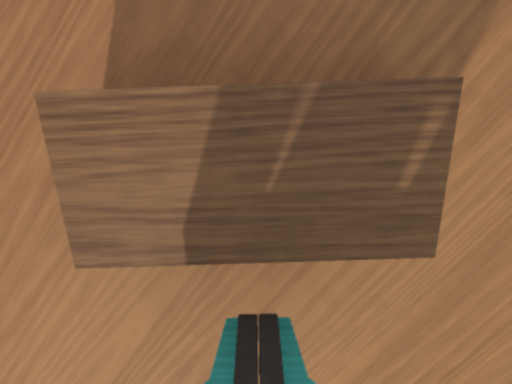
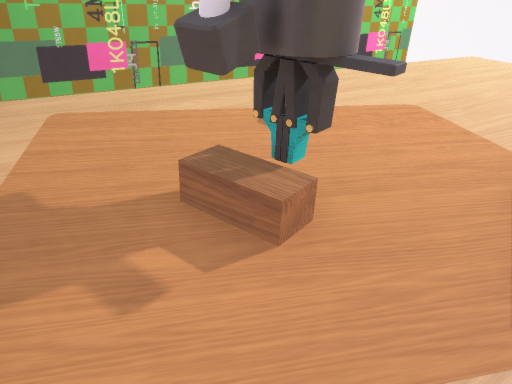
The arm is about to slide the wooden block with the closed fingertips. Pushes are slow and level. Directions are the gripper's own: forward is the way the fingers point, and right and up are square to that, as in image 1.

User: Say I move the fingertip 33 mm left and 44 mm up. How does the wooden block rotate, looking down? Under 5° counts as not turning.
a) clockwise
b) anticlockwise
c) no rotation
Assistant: a

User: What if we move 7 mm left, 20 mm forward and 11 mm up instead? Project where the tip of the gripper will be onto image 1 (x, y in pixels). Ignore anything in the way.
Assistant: (234, 268)
